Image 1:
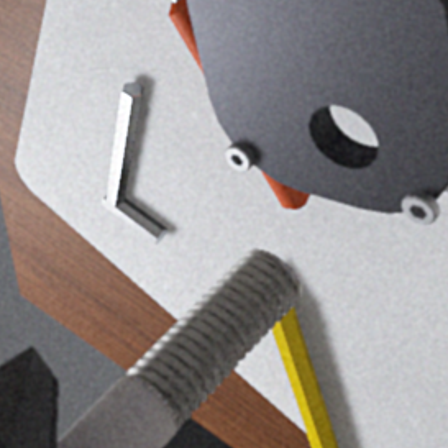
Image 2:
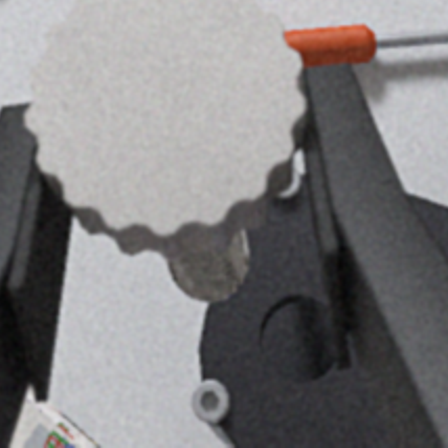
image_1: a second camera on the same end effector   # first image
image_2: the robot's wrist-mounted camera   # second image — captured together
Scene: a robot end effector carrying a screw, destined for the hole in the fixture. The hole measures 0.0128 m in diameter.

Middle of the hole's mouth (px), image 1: (342, 138)
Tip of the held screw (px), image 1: (273, 274)
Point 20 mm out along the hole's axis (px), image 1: (275, 211)
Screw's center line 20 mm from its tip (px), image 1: (197, 353)
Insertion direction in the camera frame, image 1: [0.66, -0.62, 0.43]
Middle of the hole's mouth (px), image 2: (299, 337)
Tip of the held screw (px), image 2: (208, 261)
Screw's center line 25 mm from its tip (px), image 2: (194, 208)
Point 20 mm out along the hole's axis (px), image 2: (296, 313)
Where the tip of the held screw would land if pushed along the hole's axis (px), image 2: (220, 291)
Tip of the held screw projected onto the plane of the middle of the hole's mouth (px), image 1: (339, 199)
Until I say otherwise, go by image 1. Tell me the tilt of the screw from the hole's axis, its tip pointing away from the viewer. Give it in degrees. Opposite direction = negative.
-1
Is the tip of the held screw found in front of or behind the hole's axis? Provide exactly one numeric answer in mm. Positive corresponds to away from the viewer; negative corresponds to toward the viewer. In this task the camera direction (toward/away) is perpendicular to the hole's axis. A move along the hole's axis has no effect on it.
13
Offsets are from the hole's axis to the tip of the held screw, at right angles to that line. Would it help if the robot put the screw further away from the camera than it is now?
No
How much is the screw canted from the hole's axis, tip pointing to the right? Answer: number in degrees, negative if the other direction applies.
2
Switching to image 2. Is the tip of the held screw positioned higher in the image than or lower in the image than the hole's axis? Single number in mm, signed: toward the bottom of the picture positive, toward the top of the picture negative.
-7
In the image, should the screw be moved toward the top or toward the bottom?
Bottom
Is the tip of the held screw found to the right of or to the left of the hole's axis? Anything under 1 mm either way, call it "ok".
Left
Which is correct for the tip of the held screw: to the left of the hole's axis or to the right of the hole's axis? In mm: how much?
13 mm left
